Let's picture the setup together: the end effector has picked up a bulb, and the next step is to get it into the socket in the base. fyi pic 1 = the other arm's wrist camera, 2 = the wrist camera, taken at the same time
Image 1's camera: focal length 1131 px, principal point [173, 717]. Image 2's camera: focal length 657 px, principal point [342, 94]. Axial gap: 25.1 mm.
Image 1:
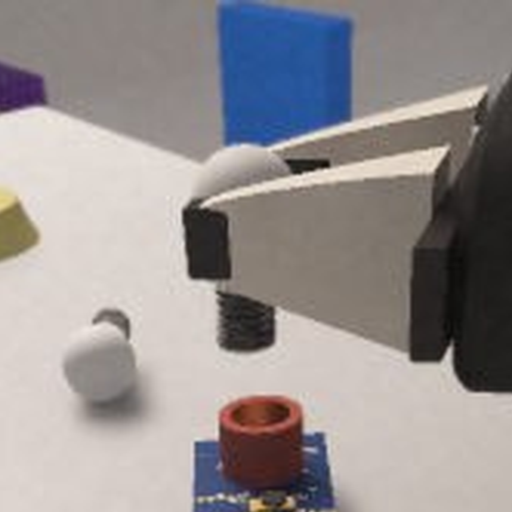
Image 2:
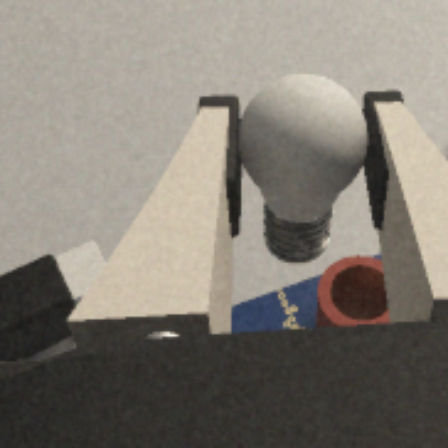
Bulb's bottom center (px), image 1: [246, 342]
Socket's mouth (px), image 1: [260, 413]
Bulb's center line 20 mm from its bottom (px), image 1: [244, 251]
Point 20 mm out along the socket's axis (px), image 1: [256, 335]
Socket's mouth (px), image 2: [361, 292]
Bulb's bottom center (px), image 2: [296, 237]
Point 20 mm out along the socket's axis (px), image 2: [368, 238]
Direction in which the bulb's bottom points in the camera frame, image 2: [-0.09, 0.76, 0.65]
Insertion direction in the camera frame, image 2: [-0.05, 0.77, 0.63]
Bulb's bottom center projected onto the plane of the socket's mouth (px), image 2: [295, 306]
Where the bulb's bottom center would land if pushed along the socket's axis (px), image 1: [251, 444]

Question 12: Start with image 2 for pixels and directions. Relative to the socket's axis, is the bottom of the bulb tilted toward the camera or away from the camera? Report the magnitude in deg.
Away, 1°

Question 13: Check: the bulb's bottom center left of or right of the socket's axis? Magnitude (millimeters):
Left, 15.4 mm

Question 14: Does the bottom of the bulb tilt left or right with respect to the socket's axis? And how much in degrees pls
Left, 2°

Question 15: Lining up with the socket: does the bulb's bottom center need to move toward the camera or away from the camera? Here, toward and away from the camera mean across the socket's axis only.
Away

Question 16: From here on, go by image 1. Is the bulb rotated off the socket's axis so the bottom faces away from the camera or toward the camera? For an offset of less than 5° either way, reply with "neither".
neither

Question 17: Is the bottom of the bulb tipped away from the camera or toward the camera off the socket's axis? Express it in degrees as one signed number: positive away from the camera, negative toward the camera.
-1
